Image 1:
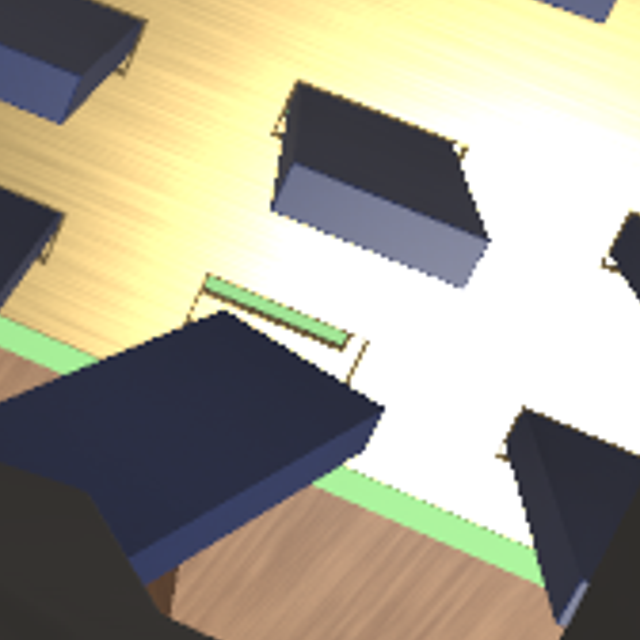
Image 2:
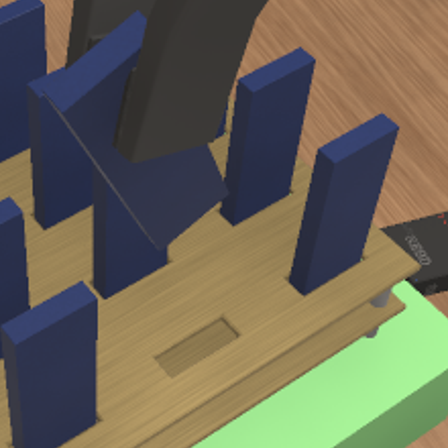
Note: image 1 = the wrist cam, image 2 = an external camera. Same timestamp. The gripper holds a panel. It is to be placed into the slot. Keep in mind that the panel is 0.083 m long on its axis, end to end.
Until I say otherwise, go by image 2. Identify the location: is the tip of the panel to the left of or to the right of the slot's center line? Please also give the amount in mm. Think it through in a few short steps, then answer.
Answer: Leading end at (187, 214), slot at (197, 344)
Gap along the axis ≈ 43.5 mm
Pushed straight in, it lands at (176, 322)
Its miss has a component of 23.4 px to the left
Scale that way ≈ 3.96 px/mm
Offset = 23.4 / 3.96 = 5.9 mm
Answer: Left, 5.9 mm
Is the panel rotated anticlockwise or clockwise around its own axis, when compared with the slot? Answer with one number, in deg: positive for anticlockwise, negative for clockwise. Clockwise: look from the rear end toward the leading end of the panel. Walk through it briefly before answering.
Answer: Across its leading end, its midline runs from (152, 242) to (221, 185)
Matched to the slot, that would run from (152, 242) to (221, 185)
So it's rolled about 0°
Answer: 0
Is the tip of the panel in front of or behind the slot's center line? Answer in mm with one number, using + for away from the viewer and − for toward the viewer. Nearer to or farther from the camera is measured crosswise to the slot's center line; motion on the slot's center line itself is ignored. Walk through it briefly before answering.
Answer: Image 2: leading end at (187, 214), slot at (197, 344)
Image 1: leading end at (293, 377), slot at (275, 332)
Let g be the gap along the axis, d the offset away from image 2's camera, and s the offset to the right in image 2
s ≈ -5.9 mm
In image 2 it looks 29.1 mm out along the axis: 0.55 g + 0.83 d + 0.02 s = 29.1
In image 1 it looks 4.6 mm out along the axis: 0.28 g - 0.46 d + 0.84 s = 4.6
Solving: g = 44.0 mm, d = 6.0 mm
Answer: 6.0
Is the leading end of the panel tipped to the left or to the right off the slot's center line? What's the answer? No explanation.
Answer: Right
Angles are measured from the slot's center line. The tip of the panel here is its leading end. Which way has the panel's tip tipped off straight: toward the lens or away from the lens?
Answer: Away from the lens, by 24°.
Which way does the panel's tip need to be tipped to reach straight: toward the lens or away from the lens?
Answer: Toward the lens, by 24°.
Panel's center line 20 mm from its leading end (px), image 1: (197, 426)
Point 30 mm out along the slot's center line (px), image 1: (267, 404)
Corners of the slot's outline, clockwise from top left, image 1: (209, 276), (365, 342), (342, 388), (188, 322)
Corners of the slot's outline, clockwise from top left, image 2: (154, 355), (222, 314), (240, 334), (171, 376)
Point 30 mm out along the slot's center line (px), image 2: (206, 273)
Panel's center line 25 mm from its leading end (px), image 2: (166, 178)
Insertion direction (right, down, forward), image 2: [0.03, 0.66, 0.75]
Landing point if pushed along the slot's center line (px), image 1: (301, 277)
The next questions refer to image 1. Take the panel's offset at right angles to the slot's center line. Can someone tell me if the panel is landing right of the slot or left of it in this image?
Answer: It's landing right of it.
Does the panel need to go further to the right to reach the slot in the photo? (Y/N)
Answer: N
